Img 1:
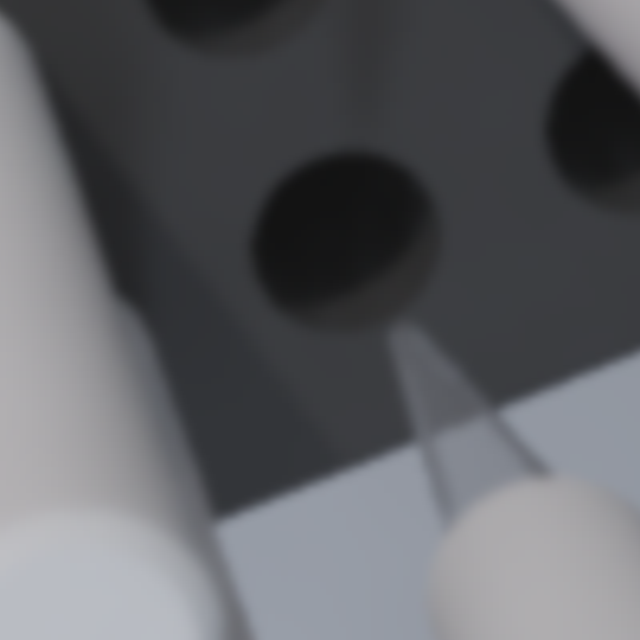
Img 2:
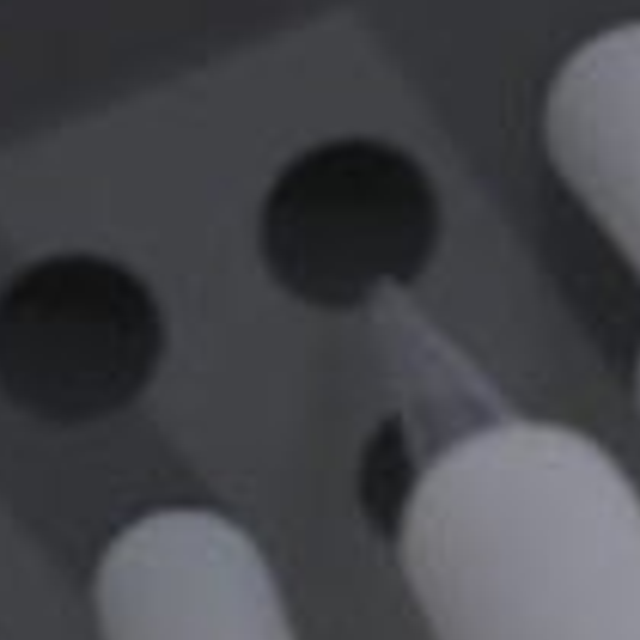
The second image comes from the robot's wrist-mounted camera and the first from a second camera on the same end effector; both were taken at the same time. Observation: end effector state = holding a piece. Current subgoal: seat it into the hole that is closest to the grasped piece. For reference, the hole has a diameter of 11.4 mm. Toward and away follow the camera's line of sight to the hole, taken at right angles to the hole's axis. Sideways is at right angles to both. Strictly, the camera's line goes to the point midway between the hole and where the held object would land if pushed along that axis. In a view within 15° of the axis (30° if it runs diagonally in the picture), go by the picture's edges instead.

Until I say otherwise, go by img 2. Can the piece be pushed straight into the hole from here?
Yes. It's lined up and straight, so slide it straight in.
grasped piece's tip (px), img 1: (404, 335)
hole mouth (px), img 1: (346, 242)
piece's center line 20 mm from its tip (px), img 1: (478, 468)
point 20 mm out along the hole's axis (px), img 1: (409, 358)
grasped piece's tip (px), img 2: (380, 291)
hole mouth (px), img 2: (349, 225)
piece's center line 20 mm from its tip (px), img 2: (451, 417)
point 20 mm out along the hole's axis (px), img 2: (411, 334)
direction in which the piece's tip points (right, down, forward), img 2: [-0.03, -0.40, 0.92]
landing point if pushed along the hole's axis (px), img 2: (337, 215)
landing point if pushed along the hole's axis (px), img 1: (358, 253)

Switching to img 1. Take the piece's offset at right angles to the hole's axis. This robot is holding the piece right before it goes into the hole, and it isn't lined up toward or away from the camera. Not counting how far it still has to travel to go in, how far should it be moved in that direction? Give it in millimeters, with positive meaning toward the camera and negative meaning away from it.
+1 mm

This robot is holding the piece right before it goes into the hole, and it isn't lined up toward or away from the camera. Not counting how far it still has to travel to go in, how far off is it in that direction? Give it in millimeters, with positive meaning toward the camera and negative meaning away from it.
-1 mm
